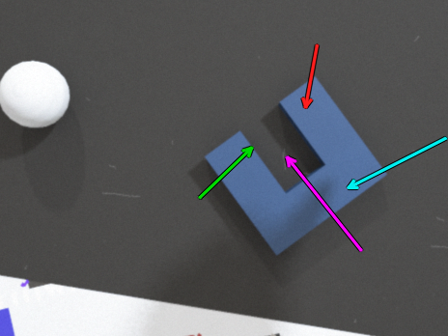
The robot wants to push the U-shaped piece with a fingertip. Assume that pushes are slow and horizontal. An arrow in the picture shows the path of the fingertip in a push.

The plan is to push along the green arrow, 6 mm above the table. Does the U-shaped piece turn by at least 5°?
Yes.
